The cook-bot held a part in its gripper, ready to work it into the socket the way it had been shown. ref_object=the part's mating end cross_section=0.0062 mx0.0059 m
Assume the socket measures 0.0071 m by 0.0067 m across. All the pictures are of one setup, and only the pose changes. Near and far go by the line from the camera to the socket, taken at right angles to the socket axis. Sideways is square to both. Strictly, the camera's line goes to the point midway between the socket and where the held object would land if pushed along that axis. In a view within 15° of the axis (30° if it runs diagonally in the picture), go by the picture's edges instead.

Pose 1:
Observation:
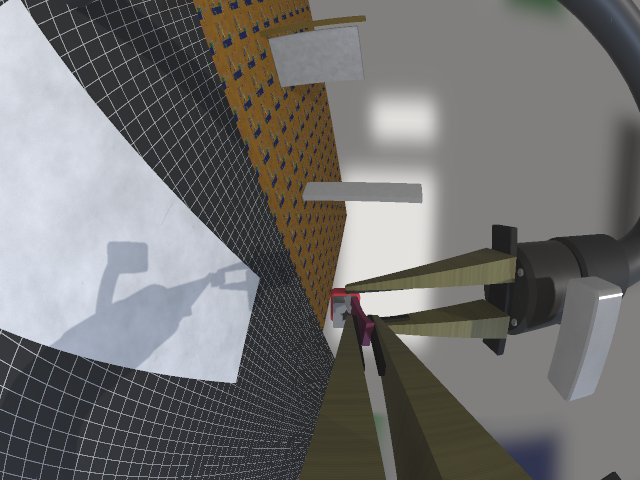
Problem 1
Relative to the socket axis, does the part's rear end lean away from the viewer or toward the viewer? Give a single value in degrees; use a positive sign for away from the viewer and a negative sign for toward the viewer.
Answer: 4
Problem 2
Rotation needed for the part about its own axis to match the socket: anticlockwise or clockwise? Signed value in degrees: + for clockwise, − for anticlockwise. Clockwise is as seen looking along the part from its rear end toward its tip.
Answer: -7

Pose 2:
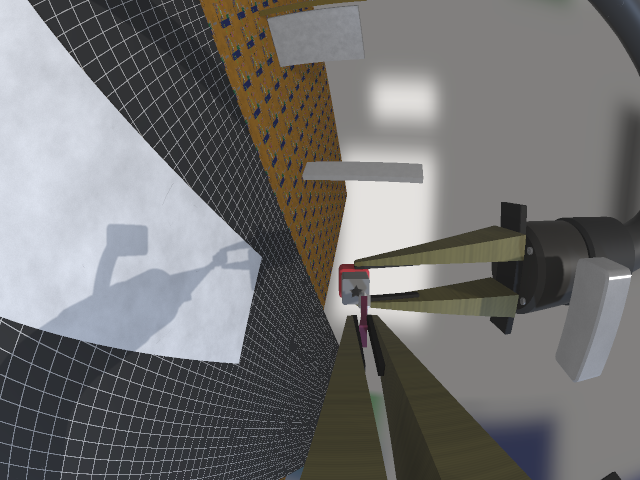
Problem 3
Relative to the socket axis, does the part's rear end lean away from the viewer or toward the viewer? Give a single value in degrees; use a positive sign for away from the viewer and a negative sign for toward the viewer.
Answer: 0
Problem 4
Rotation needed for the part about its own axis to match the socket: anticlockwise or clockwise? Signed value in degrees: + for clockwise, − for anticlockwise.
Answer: 3

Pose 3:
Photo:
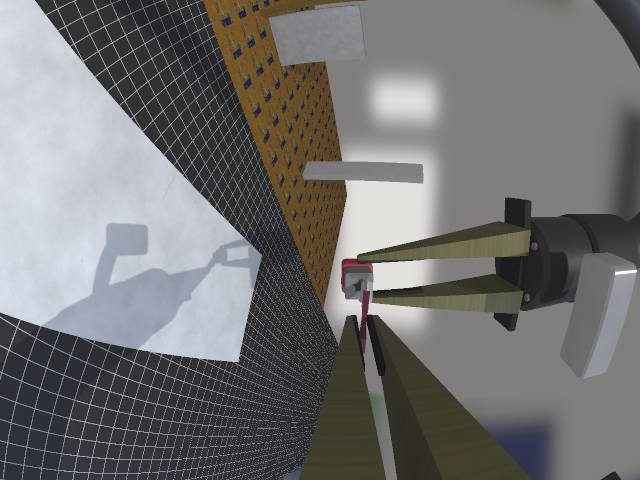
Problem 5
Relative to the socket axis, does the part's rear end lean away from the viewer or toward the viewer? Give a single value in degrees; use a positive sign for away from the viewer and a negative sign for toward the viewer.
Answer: 18
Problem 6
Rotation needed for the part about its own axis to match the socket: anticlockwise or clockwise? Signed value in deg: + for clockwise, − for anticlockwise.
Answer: 0

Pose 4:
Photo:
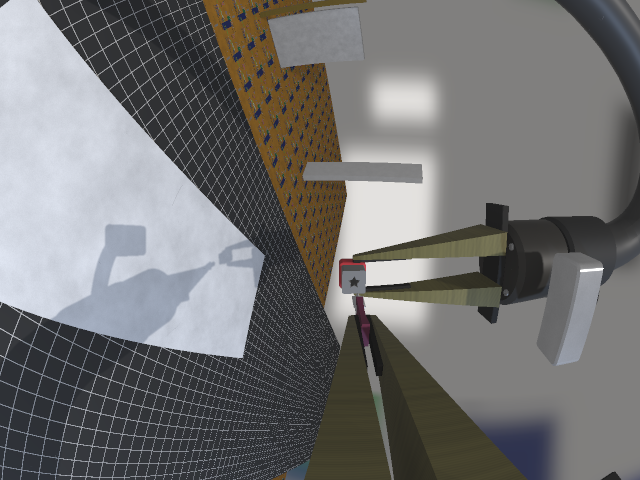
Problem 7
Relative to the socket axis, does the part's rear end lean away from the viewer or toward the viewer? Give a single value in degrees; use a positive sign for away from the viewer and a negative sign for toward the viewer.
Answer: 0
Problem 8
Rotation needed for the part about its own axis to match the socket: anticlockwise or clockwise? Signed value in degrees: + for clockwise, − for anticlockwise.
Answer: 0

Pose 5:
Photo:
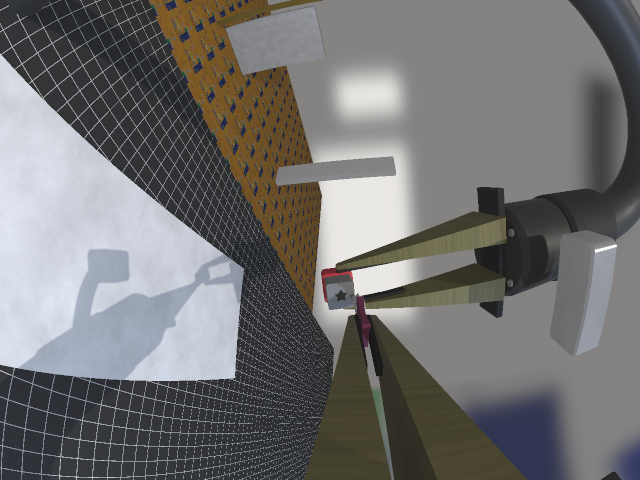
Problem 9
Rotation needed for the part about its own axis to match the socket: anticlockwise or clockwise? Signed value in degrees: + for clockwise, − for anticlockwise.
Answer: -9
